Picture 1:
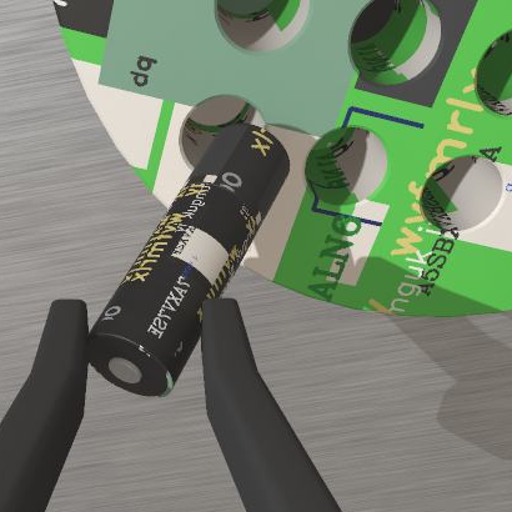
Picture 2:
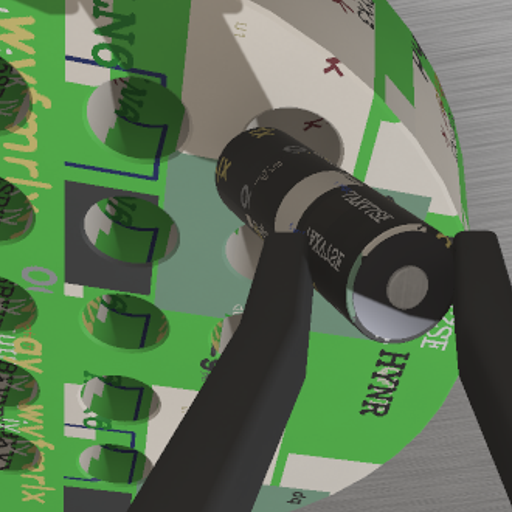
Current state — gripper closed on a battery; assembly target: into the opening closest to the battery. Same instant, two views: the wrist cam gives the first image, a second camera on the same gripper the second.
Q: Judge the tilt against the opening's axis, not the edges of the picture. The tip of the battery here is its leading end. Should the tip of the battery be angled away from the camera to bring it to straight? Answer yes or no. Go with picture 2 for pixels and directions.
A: no
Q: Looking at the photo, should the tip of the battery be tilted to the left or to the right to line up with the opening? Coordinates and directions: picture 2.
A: To the right.
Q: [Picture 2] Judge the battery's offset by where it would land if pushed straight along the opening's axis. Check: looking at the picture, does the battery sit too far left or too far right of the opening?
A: Too far left
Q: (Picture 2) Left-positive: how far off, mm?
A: 6 mm
